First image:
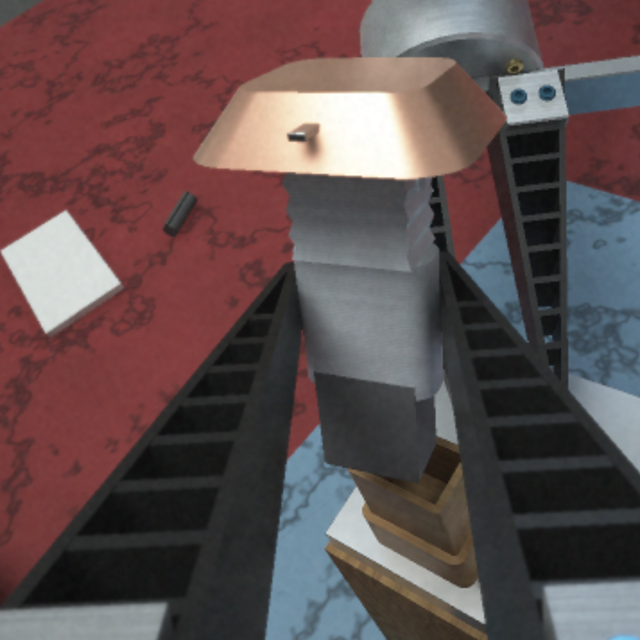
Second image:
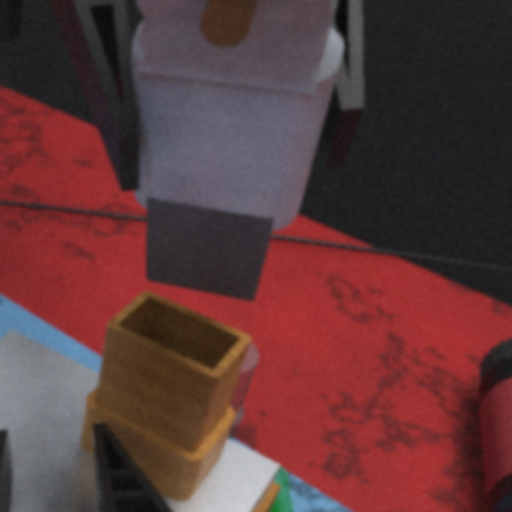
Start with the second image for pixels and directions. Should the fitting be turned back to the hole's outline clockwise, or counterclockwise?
clockwise
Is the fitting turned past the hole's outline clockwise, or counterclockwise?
counterclockwise
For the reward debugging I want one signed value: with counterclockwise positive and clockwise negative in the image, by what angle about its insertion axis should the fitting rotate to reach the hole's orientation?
-16.1°
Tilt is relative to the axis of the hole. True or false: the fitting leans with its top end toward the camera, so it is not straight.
True
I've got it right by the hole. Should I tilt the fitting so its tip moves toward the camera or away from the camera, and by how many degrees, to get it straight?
Tip toward the camera, 21.7°
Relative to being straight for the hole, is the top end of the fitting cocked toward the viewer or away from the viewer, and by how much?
Toward the viewer, 21.7°
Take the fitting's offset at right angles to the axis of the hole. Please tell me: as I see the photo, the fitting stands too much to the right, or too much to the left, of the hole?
Too much to the right
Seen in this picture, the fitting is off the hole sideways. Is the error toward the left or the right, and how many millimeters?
Toward the right, 2.0 mm
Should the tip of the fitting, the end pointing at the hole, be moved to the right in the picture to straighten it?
No
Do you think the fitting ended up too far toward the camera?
No
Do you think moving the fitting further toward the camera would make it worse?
No
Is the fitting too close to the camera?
No.
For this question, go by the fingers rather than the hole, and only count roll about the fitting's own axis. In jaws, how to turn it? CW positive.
-20.8°
